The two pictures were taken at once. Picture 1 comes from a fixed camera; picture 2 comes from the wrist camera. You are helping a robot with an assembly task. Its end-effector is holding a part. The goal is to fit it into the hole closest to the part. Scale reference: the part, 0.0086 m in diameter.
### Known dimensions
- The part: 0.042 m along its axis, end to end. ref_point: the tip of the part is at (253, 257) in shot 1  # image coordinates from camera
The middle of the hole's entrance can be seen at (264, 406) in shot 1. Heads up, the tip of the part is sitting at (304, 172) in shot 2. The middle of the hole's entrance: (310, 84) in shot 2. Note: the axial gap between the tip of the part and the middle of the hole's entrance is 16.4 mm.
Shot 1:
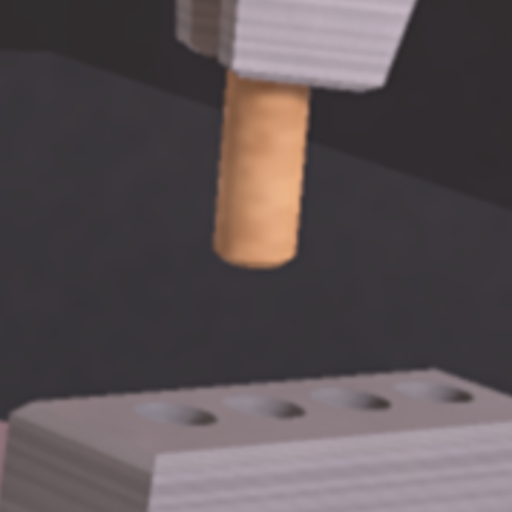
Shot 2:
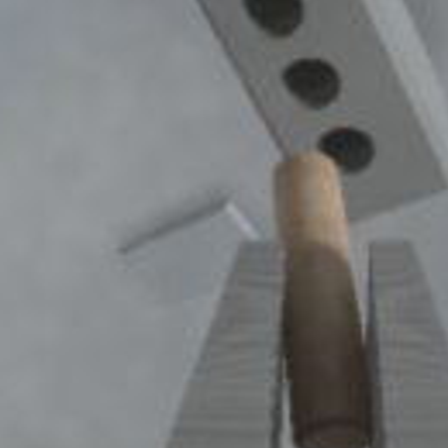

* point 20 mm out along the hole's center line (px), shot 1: (291, 228)
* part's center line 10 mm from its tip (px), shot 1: (261, 169)
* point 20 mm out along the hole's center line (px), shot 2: (308, 166)
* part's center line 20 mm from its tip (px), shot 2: (317, 285)
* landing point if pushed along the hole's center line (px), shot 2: (306, 105)
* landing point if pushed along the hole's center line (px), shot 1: (232, 403)

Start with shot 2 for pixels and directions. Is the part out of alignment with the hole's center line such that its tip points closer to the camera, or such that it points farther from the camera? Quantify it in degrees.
5 degrees closer

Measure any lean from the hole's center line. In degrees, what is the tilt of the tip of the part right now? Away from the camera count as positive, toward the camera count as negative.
-5°

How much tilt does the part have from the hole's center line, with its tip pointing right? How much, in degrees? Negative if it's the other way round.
-5

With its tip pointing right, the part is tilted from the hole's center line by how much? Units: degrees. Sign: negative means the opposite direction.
-5

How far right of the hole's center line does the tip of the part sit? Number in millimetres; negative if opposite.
-0.5

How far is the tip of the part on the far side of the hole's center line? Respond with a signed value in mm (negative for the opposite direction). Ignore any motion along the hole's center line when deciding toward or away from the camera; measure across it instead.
3.5

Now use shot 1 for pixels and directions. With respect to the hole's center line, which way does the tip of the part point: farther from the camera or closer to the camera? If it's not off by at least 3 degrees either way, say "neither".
farther

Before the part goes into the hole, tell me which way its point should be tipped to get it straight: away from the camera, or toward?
Toward
